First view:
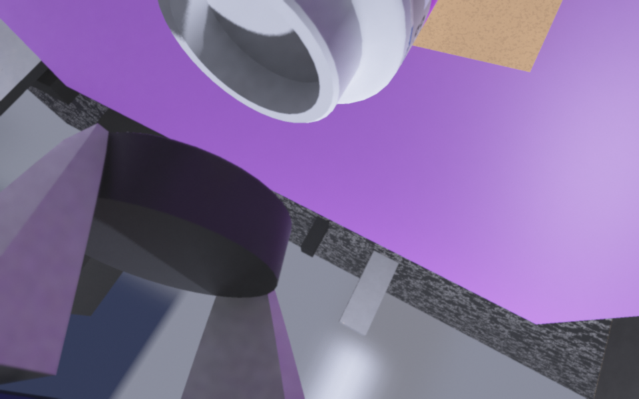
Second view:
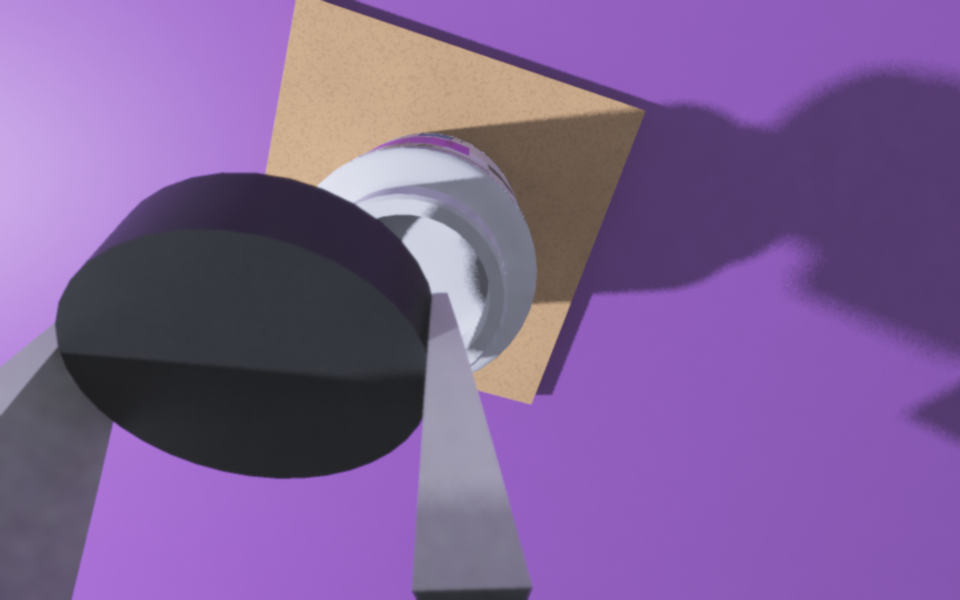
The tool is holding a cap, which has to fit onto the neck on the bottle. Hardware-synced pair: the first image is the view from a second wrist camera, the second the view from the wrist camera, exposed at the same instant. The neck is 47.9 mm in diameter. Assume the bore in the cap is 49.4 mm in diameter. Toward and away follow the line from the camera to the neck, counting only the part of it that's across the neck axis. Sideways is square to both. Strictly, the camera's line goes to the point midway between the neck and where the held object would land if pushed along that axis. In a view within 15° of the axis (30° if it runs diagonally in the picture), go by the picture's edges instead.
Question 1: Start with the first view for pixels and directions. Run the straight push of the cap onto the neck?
Not yet. Swing the cap's rear end 10 degrees left and 17 degrees away from the camera, pivoting on its leading end. Move the cap 9.8 mm left and 17.0 mm towards the camera. Then slide it straight on.
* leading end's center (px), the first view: (189, 203)
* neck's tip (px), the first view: (245, 54)
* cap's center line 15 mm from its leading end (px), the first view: (165, 258)
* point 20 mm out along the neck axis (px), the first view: (195, 119)
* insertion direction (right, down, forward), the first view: [0.47, -0.82, 0.32]
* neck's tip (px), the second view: (405, 297)
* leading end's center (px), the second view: (279, 313)
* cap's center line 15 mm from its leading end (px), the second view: (254, 379)
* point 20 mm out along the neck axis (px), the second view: (394, 331)
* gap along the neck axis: 33.3 mm
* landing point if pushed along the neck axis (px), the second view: (327, 259)
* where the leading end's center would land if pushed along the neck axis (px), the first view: (258, 105)
